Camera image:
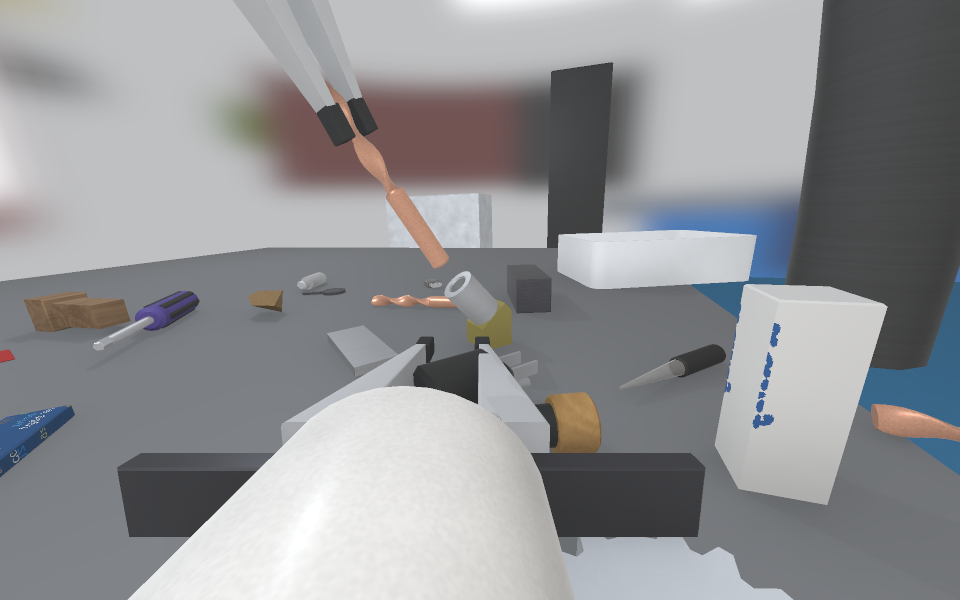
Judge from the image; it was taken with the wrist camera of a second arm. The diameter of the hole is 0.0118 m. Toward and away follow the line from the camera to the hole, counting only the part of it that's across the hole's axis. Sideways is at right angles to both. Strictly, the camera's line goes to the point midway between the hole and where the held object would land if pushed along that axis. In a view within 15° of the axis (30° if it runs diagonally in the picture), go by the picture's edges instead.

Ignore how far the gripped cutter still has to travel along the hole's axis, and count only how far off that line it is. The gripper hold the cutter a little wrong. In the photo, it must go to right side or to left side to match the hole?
Left side

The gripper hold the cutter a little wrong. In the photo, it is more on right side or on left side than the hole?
Right side

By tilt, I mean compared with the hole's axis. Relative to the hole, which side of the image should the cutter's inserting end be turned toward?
Right

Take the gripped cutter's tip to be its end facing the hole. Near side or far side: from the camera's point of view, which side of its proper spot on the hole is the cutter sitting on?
Near side

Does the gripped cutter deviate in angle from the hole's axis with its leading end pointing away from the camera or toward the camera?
Toward

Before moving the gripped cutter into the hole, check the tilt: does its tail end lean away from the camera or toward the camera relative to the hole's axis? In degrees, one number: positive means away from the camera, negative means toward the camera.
11

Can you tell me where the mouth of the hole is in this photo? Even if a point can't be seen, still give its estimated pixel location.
[457, 284]

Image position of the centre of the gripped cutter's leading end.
[442, 264]

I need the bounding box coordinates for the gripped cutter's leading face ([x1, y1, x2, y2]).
[436, 260, 448, 268]

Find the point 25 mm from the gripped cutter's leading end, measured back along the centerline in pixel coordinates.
[418, 229]

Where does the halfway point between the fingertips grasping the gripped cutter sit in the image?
[357, 137]

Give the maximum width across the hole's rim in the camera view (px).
18 px

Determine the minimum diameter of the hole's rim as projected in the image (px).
8 px

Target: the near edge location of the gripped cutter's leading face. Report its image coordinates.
[443, 265]

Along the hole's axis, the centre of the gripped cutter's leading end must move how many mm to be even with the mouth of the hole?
18.0 mm

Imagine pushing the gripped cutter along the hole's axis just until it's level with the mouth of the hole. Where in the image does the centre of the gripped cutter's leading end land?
[460, 283]

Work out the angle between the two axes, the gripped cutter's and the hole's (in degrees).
15°
